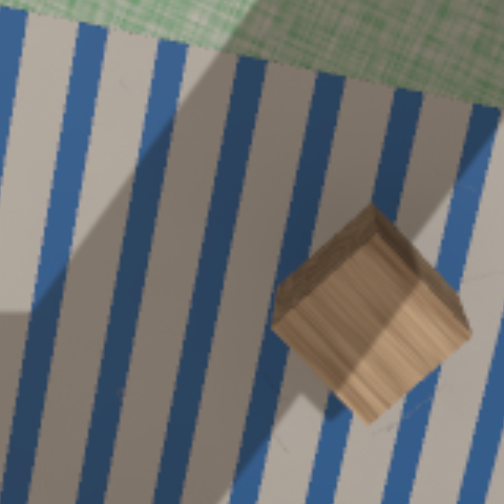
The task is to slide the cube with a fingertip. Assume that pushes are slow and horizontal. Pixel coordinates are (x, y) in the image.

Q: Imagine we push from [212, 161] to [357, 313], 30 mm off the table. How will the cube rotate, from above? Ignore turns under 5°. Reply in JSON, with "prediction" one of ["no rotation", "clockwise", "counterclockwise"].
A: {"prediction": "no rotation"}
